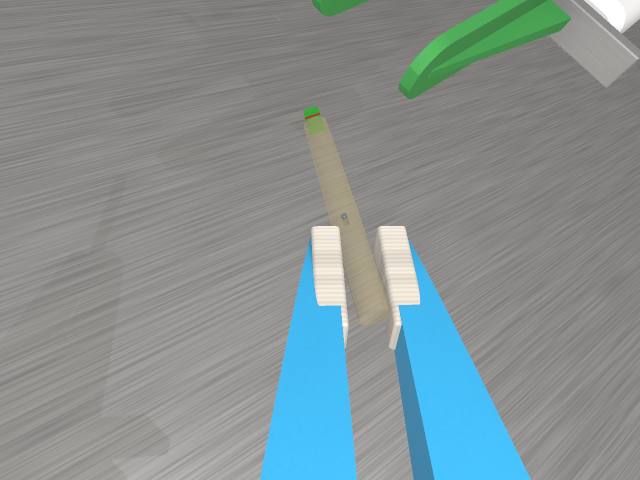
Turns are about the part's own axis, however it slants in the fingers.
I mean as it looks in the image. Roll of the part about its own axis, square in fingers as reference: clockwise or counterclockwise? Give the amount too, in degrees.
17 degrees counterclockwise

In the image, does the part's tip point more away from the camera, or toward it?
Away

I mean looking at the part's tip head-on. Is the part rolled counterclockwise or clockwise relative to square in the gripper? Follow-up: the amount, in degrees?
17 degrees clockwise

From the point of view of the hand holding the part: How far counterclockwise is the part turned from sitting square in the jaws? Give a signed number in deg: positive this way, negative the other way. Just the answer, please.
17

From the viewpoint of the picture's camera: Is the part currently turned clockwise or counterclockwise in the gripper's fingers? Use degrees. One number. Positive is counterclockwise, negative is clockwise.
17
